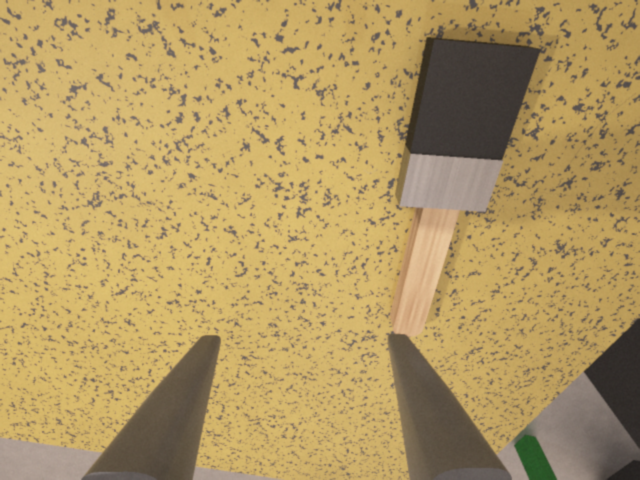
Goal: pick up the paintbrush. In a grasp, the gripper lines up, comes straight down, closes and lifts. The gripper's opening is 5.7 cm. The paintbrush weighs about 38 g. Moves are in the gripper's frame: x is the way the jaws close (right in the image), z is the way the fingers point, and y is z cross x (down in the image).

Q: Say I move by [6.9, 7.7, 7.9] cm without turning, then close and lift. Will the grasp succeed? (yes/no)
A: no

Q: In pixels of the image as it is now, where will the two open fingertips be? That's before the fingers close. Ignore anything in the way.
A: [374, 330] and [465, 329]

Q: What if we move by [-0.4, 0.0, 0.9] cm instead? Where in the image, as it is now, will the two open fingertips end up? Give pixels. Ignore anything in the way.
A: [214, 320] and [372, 319]

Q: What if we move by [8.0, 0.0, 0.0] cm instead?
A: [453, 337] and [617, 336]

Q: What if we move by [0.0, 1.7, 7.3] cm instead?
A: [254, 257] and [362, 257]

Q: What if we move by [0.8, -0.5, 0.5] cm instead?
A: [243, 318] and [407, 317]

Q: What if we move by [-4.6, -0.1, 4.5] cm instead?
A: [136, 260] and [266, 260]

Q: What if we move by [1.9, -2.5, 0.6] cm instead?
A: [272, 267] and [449, 267]

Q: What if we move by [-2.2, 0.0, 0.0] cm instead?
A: [154, 339] and [321, 338]
